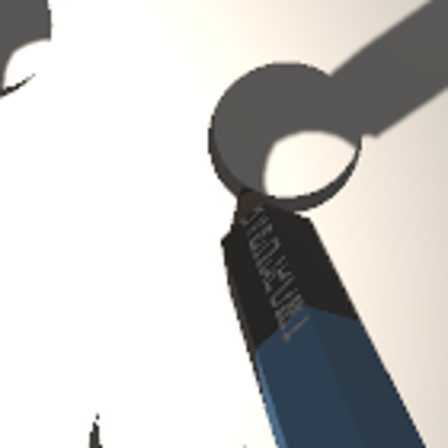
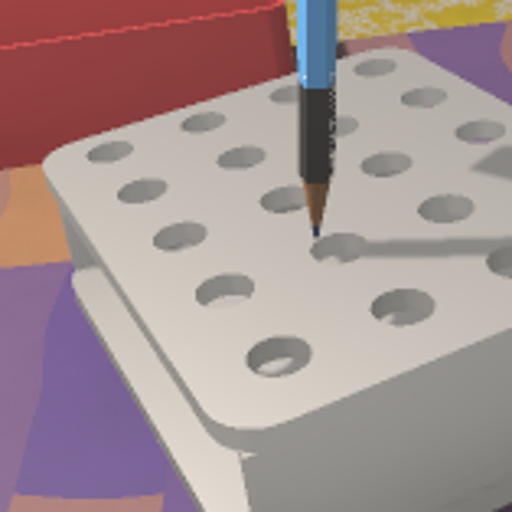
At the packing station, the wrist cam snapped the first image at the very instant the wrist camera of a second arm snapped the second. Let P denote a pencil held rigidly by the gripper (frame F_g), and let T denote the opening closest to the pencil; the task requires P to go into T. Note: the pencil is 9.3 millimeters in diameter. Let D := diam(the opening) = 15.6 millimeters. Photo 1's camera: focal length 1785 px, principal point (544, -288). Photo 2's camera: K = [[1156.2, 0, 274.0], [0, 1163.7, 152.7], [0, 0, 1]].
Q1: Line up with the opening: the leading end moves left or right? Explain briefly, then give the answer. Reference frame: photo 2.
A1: Leading end at (316, 239), opening at (339, 248)
Gap along the axis ≈ 3.8 mm
Pushed straight in, it lands at (317, 251)
Its miss has a component of 21.8 px left
Scale that way ≈ 3.77 px/mm
Offset = 21.8 / 3.77 = 5.8 mm
Final answer: Right
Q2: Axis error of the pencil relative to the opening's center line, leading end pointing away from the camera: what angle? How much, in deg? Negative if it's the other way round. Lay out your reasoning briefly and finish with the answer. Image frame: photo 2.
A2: If it were straight, the pencil would be seen about 59° from end-on
It's seen about 52° from end-on
Its back end leans 59 - 52 = 7° toward the camera, so its leading end points away from the camera
Final answer: 7
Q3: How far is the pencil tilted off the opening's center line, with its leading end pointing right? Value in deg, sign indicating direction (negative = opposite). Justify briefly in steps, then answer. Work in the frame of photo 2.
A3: Leading end at (316, 239)
50 mm back along its center line: (316, 73)
If it were straight, that would be at (291, 63)
The difference has a component of 24.2 px right
At about 4.13 px/mm, that's 24.2 / 4.13 = 5.9 mm
Its back end leans asin(5.9 / 50) = 7° that way, so its leading end points left
Final answer: -7
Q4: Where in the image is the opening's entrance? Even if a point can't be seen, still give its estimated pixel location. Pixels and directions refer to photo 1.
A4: (285, 138)
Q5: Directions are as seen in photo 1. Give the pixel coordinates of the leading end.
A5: (244, 191)
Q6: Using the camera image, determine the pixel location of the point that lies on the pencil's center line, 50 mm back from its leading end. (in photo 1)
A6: (318, 375)
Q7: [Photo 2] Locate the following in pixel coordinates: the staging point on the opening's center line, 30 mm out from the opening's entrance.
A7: (326, 146)
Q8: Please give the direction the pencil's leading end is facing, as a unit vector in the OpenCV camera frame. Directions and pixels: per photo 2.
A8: [0.02, 0.83, 0.56]
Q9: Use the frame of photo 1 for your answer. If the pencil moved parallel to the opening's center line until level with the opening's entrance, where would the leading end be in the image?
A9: (247, 181)
